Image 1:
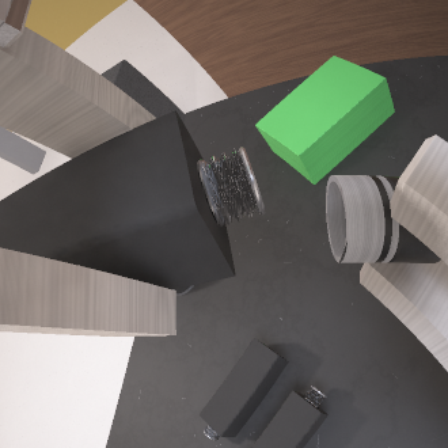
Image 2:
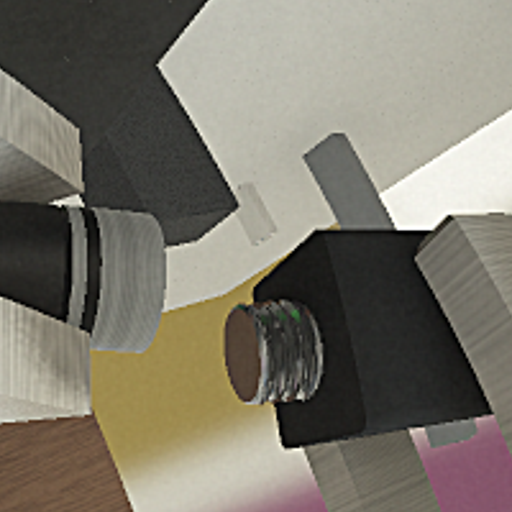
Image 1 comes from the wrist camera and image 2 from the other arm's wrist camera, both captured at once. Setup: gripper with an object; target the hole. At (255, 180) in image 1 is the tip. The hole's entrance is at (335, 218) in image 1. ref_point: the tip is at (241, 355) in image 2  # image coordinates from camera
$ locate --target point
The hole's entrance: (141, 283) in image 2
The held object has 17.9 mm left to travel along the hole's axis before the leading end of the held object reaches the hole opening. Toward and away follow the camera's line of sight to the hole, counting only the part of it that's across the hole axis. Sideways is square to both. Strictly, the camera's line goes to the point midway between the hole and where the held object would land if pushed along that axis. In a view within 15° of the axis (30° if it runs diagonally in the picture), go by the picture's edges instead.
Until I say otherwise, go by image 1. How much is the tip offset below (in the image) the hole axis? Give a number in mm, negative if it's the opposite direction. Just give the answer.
-9.2

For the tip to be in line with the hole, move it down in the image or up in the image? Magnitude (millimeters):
9.2 mm down

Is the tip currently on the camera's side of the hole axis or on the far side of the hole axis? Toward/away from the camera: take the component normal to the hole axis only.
camera's side

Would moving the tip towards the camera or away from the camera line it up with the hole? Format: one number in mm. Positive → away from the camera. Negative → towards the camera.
2.5

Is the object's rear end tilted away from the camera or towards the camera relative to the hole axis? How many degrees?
2.7 deg away

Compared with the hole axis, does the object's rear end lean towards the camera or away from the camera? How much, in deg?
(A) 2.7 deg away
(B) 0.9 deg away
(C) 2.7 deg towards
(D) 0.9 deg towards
A

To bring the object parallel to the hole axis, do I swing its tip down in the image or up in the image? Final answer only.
down

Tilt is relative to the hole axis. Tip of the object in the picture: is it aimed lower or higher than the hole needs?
higher

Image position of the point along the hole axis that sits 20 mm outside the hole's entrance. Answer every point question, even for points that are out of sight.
(251, 221)

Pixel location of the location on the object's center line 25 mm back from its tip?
(152, 211)

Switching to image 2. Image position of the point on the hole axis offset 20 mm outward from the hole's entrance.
(266, 297)

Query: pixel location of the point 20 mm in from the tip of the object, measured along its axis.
(349, 344)

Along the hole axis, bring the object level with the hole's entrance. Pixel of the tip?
(131, 346)

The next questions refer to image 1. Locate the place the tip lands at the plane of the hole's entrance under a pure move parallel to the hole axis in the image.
(334, 177)

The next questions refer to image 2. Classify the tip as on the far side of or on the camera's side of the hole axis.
far side

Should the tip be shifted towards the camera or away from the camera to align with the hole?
towards
